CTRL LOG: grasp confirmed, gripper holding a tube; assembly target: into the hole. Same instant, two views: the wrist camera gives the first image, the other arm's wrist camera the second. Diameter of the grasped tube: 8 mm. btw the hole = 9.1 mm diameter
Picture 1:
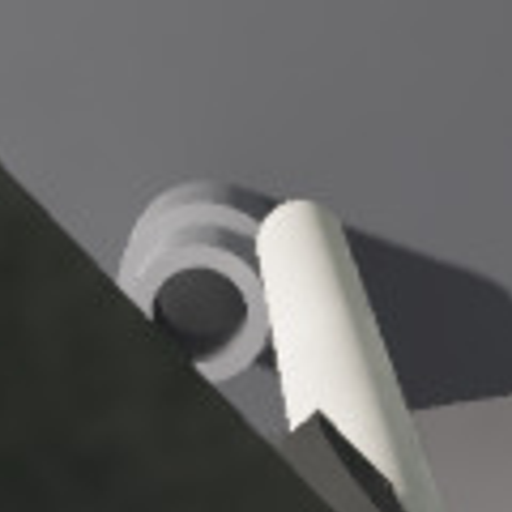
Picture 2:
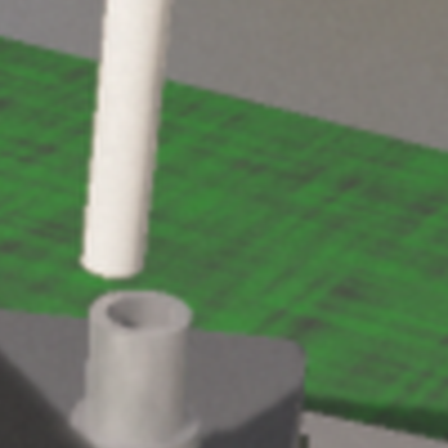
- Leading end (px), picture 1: (301, 243)
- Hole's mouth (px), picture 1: (199, 315)
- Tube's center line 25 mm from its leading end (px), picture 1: (316, 300)
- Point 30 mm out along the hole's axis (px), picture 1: (189, 375)
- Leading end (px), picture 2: (113, 263)
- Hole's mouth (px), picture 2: (140, 313)
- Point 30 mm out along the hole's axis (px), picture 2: (150, 96)
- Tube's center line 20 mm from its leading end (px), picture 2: (127, 122)
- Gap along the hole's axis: 1.6 mm
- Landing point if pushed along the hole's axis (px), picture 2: (112, 273)
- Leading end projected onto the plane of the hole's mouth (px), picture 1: (301, 241)
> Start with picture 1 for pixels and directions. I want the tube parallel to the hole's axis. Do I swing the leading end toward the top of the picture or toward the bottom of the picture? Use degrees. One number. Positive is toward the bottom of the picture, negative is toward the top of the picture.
+3
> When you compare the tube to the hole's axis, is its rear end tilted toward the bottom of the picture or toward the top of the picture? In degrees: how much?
3 degrees down
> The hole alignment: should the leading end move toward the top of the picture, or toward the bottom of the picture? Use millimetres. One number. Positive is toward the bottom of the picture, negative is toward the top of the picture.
+6.9
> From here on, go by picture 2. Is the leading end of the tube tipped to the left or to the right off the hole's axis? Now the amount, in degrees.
3 degrees left
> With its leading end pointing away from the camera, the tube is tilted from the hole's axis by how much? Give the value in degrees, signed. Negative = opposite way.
-1
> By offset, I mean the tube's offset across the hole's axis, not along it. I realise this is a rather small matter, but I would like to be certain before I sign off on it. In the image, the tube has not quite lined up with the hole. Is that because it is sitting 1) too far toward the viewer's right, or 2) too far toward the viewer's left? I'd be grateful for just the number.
2
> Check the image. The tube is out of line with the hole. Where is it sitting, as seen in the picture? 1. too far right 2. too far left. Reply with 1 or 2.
2
